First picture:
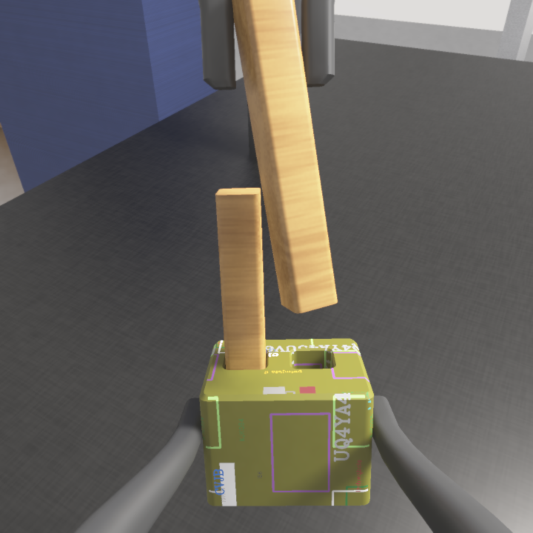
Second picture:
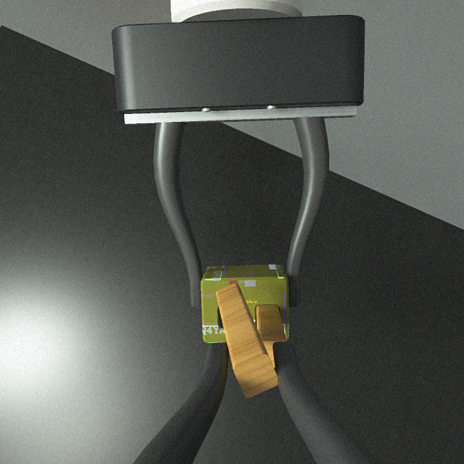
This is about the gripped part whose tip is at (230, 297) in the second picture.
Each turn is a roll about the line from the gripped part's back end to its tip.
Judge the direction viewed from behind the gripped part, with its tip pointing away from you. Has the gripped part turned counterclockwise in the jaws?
yes
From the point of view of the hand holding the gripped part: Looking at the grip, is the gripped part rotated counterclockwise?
yes
